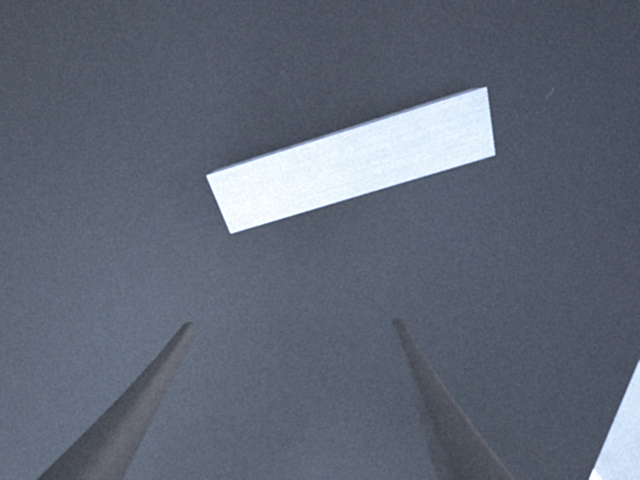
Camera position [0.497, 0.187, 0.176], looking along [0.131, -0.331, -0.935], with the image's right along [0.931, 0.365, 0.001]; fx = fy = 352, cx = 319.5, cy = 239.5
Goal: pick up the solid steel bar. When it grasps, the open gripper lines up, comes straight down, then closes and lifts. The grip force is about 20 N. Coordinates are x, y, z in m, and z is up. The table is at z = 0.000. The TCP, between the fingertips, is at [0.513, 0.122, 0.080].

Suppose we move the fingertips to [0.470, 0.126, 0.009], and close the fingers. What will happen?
A finger hits the solid steel bar on the way in.

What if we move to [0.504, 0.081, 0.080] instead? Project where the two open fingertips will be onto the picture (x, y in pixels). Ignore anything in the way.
[141, 413] and [318, 409]

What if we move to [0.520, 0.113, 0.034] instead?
[239, 290] and [377, 287]

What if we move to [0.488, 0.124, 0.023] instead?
[185, 236] and [321, 233]
